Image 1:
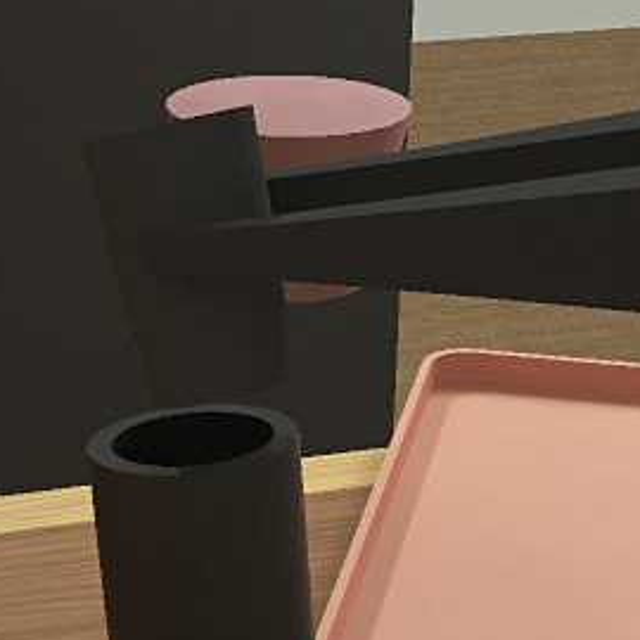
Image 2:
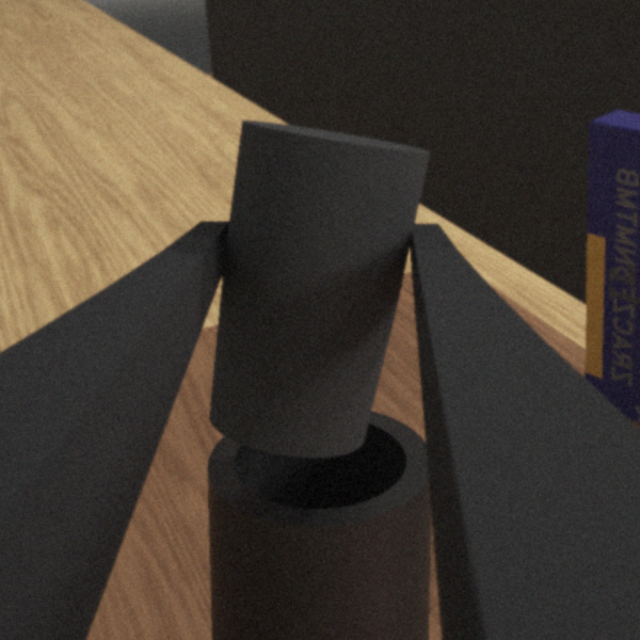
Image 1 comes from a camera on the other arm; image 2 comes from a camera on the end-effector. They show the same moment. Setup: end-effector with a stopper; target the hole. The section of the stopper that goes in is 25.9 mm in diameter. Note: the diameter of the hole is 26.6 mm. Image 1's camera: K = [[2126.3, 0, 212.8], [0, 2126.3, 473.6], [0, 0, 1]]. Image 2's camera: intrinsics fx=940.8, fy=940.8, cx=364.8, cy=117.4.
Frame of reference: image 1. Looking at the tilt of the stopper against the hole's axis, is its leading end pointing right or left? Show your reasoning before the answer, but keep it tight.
Leading end at (225, 391)
30 mm back along its center line: (184, 204)
If it were straight, that would be at (208, 205)
The difference has a component of 24.6 px left
At about 6.47 px/mm, that's 24.6 / 6.47 = 3.8 mm
Its tail end leans asin(3.8 / 30) = 7° that way, so its leading end points right
=> Right

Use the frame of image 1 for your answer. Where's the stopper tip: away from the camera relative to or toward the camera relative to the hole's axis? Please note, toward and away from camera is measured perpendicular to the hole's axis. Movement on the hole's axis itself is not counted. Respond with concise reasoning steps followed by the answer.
Image 1: leading end at (225, 391), hole at (192, 438)
Image 2: leading end at (287, 425), hole at (320, 458)
Let g be the gap along the axis, d the offset away from image 1's camera, and s the offset to the right in image 1
s ≈ 5.9 mm
In image 1 it looks 6.9 mm out along the axis: 0.95 g + 0.32 d = 6.9
In image 2 it looks -4.8 mm across the axis (right is positive): 0.99 d + 0.14 s = -4.8
Solving: g = 9.2 mm, d = -5.7 mm
=> Toward

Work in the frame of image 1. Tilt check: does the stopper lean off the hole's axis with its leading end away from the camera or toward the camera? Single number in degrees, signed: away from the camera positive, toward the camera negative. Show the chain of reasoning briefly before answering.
If it were straight, the stopper would be seen about 72° from end-on
It's seen about 83° from end-on
Its tail end leans 83 - 72 = 11° away from the camera, so its leading end points toward the camera
=> -11
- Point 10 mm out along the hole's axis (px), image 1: (187, 379)
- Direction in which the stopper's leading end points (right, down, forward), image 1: [0.22, 0.96, 0.15]
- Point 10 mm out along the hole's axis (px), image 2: (320, 398)
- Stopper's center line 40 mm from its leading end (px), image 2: (333, 154)
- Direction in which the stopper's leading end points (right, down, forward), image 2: [-0.17, 0.99, 0.02]
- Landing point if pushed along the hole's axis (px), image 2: (287, 483)
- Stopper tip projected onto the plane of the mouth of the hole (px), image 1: (230, 446)

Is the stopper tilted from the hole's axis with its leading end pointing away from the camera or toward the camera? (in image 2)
Toward
